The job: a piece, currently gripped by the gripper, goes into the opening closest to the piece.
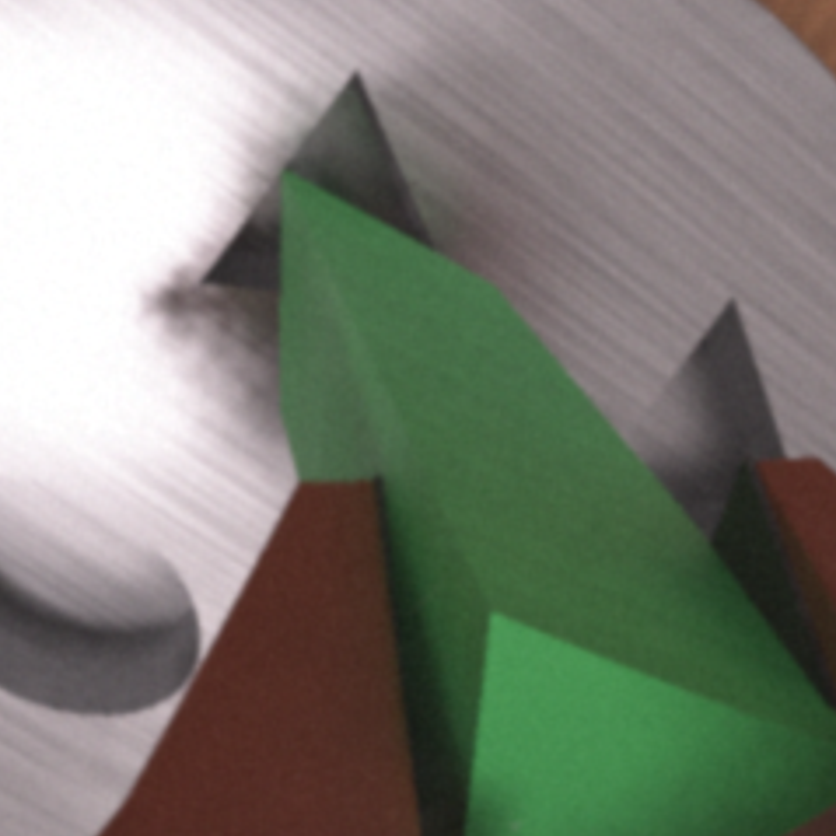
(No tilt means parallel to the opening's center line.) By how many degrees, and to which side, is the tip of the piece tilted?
4° to the left
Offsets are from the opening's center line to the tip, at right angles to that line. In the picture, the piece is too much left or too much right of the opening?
Too much right
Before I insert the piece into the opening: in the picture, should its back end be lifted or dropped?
Lifted
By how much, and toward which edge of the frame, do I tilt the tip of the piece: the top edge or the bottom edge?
4° toward the bottom edge
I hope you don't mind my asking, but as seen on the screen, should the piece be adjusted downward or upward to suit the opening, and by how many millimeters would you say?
Upward, 6 mm
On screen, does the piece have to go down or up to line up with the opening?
Up
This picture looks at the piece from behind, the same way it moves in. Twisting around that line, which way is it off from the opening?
Counterclockwise.
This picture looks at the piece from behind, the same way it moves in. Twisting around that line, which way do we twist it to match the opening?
Clockwise.
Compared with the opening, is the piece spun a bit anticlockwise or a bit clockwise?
anticlockwise
